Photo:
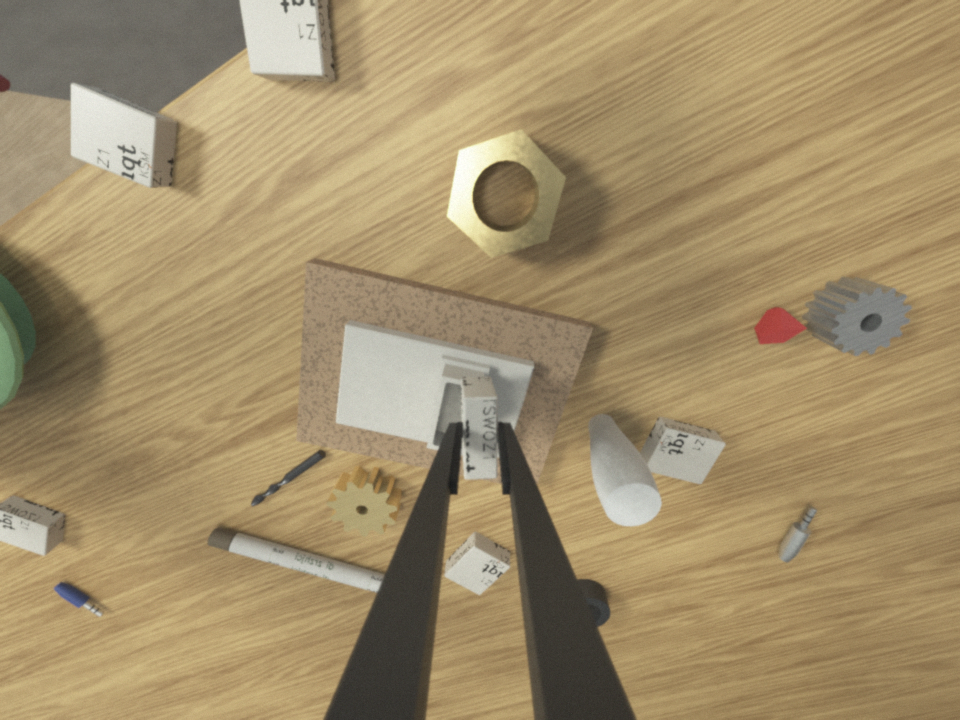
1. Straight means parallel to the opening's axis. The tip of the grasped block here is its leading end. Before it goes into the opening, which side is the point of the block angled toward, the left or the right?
It's angled toward the left.
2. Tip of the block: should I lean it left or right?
Right.
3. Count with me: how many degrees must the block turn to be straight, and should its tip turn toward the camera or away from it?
11 degrees, toward the camera.
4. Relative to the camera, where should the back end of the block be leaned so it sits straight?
Away from the camera
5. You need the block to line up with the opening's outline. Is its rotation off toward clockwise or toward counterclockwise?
It's off toward counterclockwise.
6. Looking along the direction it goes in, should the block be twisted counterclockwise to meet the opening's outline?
No.
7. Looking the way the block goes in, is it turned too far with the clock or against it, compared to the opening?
Against it
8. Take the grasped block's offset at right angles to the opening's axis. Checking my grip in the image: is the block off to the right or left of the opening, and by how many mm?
Right, 8.8 mm
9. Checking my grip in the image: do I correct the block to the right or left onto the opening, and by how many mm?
Left, 8.8 mm
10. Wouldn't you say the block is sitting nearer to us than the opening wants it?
Yes
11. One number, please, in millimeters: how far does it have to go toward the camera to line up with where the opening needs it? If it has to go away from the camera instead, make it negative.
-6.5 mm
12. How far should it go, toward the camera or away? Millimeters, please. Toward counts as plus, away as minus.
-6.5 mm
